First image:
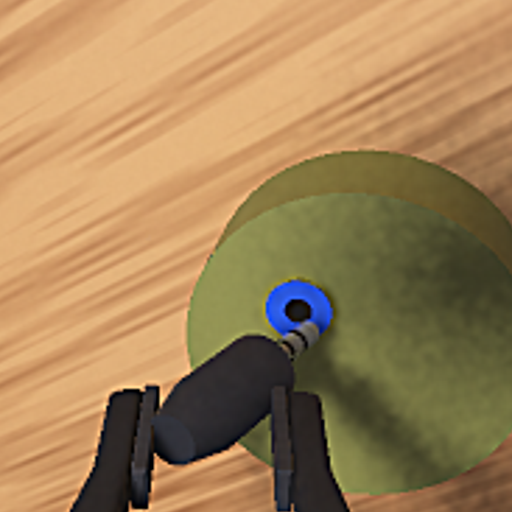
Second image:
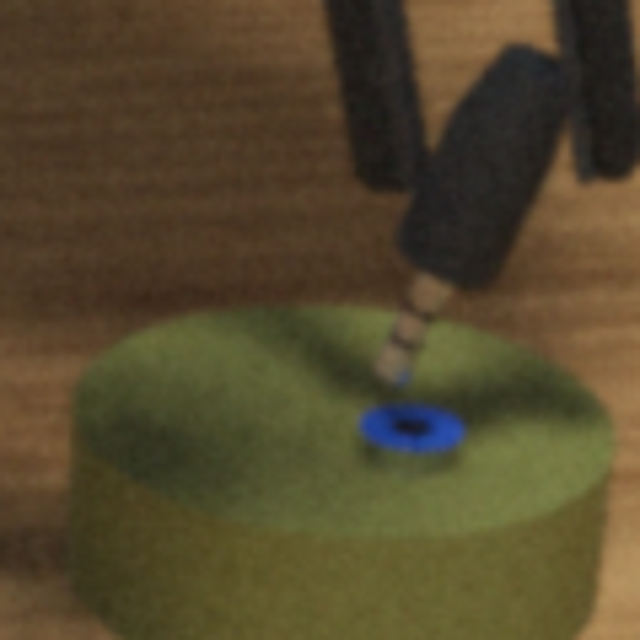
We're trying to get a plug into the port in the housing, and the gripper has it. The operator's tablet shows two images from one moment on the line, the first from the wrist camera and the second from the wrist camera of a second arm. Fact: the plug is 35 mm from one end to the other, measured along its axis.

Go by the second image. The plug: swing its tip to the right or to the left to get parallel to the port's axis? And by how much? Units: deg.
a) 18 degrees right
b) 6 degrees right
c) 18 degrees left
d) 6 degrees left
a
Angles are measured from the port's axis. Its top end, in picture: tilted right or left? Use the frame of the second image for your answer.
right
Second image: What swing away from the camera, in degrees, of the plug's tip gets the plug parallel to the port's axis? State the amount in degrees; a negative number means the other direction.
-8
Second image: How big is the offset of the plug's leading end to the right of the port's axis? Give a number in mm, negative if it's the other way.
-2.5
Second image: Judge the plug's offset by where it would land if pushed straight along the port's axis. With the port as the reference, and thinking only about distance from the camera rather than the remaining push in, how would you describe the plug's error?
Further from the camera than the target
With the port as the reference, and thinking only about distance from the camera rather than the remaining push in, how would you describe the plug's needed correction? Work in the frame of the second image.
Closer to the camera
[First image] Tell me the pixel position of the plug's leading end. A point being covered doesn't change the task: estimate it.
[310, 330]
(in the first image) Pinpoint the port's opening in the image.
[298, 311]
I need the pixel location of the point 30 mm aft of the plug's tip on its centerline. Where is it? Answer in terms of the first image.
[194, 422]
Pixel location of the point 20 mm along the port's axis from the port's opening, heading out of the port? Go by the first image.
[272, 384]
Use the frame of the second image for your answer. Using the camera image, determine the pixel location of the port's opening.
[411, 428]
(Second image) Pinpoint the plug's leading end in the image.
[389, 375]
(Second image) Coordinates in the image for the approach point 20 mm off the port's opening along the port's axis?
[429, 228]
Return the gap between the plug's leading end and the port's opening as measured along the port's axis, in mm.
4.8 mm
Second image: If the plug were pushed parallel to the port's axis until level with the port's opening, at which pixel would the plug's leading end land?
[385, 422]
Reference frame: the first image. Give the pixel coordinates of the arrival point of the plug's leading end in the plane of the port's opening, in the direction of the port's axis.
[315, 314]
